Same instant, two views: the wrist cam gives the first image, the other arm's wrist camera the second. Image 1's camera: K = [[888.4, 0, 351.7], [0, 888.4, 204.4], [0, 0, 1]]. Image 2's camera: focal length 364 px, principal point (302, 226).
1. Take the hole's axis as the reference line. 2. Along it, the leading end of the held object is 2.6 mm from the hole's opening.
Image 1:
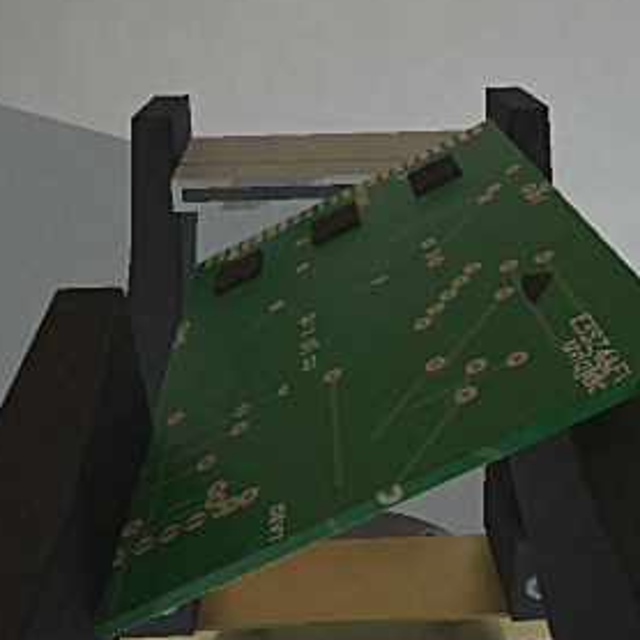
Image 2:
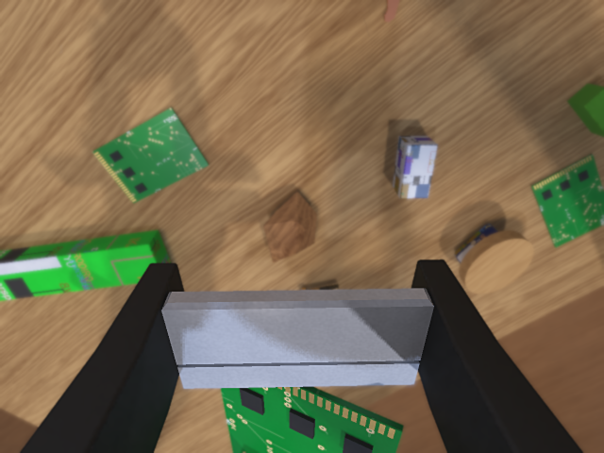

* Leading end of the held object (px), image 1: (344, 196)
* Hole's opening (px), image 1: (344, 191)
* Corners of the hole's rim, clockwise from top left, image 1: (181, 188), (505, 179), (504, 193), (182, 202)
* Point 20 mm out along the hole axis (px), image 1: (349, 243)
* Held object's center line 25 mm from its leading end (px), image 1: (353, 260)
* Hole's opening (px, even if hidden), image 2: (299, 376)
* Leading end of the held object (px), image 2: (299, 383)
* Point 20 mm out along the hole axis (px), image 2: (299, 427)
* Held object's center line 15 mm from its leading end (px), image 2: (299, 419)
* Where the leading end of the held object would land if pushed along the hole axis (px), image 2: (299, 376)
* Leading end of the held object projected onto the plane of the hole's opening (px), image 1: (343, 190)
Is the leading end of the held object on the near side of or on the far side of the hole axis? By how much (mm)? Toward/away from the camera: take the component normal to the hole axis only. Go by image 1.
0 mm
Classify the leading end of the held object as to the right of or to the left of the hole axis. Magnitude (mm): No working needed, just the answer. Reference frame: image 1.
0 mm
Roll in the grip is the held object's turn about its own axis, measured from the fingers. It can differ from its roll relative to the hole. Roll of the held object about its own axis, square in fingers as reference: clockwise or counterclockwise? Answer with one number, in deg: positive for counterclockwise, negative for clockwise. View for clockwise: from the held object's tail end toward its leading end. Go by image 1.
+26
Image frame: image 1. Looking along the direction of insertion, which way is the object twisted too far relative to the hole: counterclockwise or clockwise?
counterclockwise
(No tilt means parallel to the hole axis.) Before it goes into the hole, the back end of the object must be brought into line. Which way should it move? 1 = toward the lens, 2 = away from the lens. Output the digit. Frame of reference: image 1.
2
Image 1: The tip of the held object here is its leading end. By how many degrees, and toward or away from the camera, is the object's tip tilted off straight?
2 degrees, away from the camera.
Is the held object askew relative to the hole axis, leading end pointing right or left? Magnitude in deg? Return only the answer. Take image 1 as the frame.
1° left
